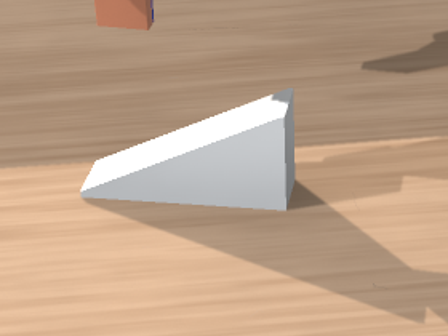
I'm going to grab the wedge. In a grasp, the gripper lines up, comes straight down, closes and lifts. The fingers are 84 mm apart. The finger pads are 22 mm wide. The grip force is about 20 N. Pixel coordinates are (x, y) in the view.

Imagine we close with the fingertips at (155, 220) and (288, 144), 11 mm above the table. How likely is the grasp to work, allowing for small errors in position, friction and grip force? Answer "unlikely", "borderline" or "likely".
likely
